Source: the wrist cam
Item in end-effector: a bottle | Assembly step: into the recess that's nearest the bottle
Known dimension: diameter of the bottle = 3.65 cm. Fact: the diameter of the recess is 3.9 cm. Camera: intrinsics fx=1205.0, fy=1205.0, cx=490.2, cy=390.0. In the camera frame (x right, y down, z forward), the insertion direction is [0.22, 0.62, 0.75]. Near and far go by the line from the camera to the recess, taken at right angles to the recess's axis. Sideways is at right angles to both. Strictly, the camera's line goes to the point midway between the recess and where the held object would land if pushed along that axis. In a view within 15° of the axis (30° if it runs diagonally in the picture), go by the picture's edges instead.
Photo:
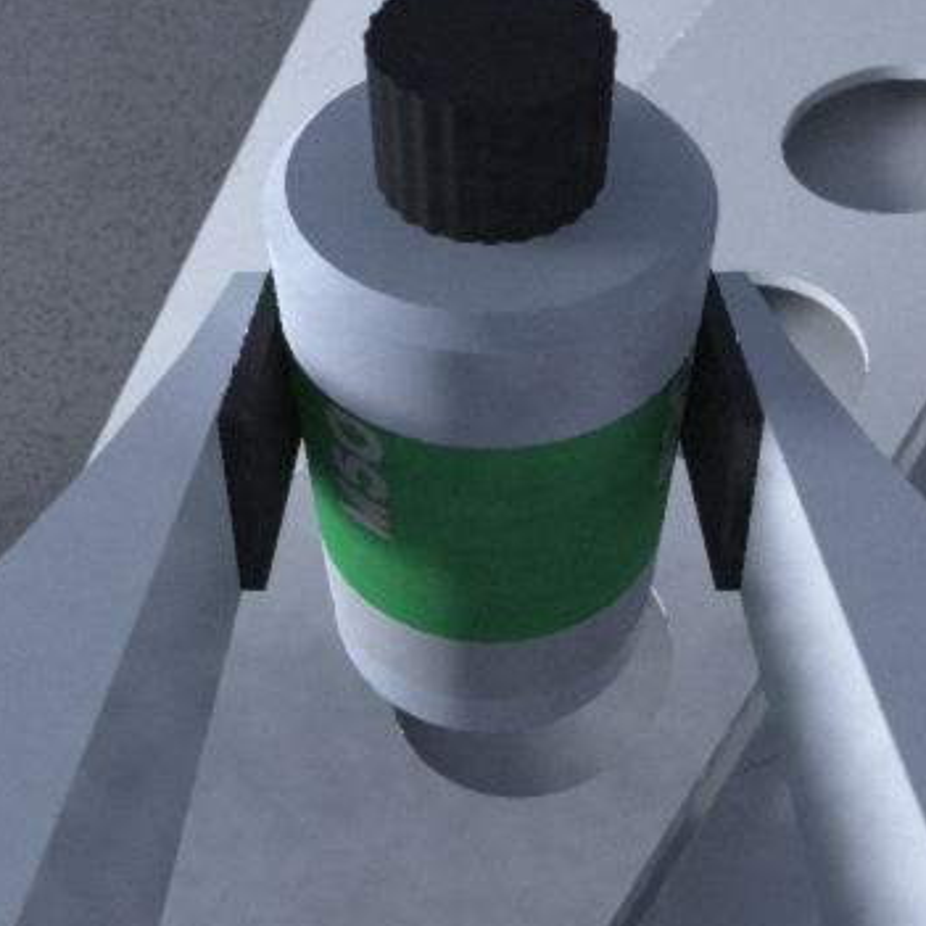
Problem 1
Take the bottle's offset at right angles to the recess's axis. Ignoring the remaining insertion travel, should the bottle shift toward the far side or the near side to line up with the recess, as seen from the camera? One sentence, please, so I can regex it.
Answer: It should shift toward the far side.
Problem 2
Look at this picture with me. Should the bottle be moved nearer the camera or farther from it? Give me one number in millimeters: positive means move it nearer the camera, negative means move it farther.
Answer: -4 mm
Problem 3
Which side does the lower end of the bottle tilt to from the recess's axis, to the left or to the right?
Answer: left
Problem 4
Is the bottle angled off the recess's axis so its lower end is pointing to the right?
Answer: no
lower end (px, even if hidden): [490, 596]
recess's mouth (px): [527, 654]
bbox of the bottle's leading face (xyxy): [353, 487, 627, 723]
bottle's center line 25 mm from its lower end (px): [490, 466]
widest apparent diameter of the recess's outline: 290 px
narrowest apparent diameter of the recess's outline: 258 px
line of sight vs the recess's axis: 29°
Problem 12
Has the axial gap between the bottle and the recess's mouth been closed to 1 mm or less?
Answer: no
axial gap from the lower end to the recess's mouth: 23 mm
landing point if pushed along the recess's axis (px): [528, 681]
